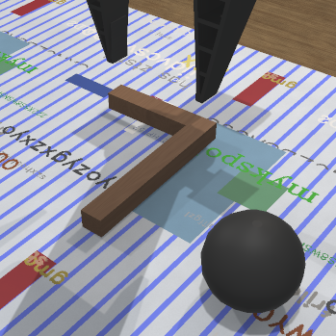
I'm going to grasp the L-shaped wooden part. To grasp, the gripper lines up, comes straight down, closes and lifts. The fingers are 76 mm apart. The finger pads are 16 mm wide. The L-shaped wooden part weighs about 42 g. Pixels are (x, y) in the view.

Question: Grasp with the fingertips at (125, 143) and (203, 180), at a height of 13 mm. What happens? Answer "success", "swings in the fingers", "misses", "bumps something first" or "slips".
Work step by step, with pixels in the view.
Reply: Way in: clear.
The fingers overlap it by 4 mm from their tips.
Width at the pads: 18 mm
Once gripped, the pads press on it head-on.
Weight: about 42 g
Center of mass: (153, 147), 23 mm horizontally from the middle of where it's gripped
The pads can hold that.
Answer: success
